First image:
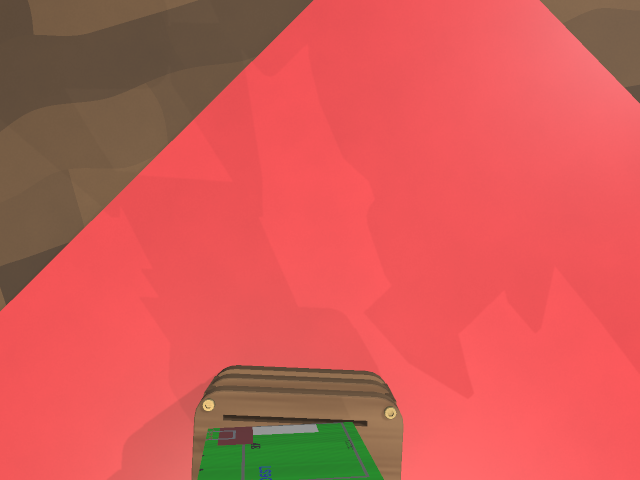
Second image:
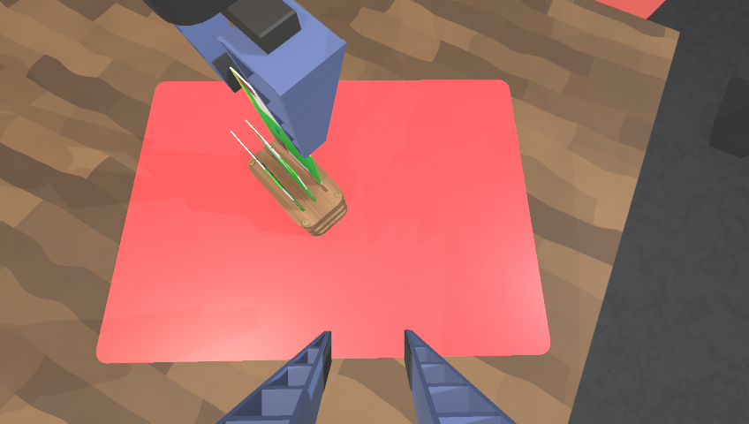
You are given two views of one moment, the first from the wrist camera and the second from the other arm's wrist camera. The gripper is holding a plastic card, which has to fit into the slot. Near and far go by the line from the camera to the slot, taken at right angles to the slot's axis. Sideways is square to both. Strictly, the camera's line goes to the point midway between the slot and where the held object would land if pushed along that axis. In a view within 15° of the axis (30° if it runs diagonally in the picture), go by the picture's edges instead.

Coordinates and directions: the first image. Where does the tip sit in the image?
(281, 426)
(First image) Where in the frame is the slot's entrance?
(295, 420)
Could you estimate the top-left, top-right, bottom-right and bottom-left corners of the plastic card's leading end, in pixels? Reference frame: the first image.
(211, 428), (348, 421), (348, 424), (211, 430)
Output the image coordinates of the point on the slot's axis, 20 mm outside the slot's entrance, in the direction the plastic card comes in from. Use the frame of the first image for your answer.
(294, 439)
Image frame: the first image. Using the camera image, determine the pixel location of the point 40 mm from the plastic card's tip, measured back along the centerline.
(288, 470)
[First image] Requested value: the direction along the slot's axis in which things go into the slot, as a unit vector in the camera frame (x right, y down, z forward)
[-0.02, -0.01, 1.00]
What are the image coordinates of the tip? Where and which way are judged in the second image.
(299, 162)
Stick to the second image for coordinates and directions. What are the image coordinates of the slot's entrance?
(305, 168)
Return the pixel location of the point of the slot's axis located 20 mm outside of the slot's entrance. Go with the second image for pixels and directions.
(298, 157)
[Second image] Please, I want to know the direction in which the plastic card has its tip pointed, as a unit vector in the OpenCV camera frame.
[-0.08, 0.19, 0.98]
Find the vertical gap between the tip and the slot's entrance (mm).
4.8 mm
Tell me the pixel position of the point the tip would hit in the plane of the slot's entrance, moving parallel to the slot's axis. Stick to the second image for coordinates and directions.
(300, 164)
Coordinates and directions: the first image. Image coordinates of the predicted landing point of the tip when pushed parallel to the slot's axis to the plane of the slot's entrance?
(281, 421)
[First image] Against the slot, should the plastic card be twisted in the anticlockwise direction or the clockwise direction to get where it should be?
clockwise
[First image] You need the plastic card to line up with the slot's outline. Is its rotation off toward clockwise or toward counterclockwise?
It's off toward counterclockwise.
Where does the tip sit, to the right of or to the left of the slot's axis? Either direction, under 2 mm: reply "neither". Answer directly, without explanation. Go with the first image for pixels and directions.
left
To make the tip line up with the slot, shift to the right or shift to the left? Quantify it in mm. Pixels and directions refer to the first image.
right, 5.1 mm
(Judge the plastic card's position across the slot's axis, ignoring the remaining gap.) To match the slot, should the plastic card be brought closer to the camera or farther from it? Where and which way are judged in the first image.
Closer
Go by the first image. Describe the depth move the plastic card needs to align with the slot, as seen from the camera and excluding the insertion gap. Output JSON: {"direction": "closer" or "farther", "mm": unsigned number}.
{"direction": "closer", "mm": 1.0}
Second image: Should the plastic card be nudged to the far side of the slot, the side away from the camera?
No
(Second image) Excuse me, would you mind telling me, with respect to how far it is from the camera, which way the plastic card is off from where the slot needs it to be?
Too far from the camera
